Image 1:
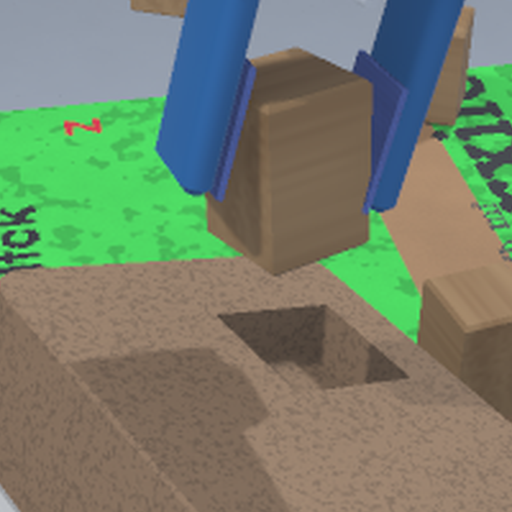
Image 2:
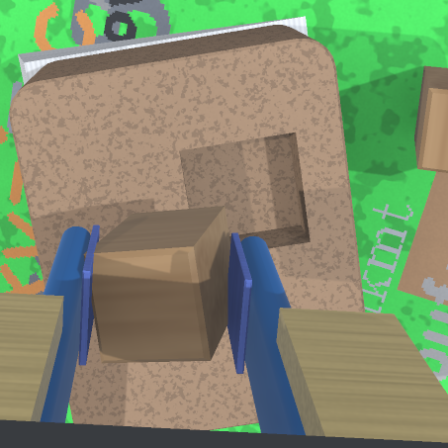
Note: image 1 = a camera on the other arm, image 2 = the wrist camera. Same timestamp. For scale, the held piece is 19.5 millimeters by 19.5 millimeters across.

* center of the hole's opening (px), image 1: (313, 346)
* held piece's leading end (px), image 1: (287, 240)
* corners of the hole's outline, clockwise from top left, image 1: (215, 314), (326, 304), (411, 377), (297, 393)
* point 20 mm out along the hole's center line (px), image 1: (344, 250)
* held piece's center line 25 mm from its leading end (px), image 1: (284, 96)
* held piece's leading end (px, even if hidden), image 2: (185, 255)
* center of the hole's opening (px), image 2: (245, 197)
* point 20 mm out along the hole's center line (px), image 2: (257, 227)
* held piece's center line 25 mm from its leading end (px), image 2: (150, 300)
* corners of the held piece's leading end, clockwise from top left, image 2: (138, 216), (222, 209), (234, 295), (151, 299)
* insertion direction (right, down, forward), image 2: [-0.01, -0.20, 0.98]
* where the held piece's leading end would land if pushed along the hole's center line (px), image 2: (181, 215)
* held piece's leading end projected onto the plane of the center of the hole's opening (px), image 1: (252, 359)
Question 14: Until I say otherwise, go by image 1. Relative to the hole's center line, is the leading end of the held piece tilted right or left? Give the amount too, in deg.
right, 15.7°
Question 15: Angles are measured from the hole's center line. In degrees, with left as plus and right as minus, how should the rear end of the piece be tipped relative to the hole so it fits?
-15.7°
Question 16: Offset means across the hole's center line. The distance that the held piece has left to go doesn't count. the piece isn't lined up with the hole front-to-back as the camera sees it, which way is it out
forward, toward the camera
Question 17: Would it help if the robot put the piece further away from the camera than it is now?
Yes
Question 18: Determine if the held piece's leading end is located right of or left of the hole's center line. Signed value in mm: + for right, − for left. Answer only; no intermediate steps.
-9.8
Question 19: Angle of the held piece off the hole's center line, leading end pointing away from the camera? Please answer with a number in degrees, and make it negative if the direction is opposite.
6.0
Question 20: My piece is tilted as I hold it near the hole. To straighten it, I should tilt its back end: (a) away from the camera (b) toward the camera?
a
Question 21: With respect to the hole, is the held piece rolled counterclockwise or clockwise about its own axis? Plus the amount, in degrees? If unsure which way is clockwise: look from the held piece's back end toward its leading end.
counterclockwise, 0.2°
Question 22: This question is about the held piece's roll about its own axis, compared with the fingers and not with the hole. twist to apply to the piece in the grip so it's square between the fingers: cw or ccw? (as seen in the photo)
cw
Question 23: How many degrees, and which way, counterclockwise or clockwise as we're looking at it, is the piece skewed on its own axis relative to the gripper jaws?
12.7 degrees counterclockwise
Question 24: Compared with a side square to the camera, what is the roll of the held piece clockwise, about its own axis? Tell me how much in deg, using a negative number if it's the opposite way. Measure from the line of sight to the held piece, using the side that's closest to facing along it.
-34.8
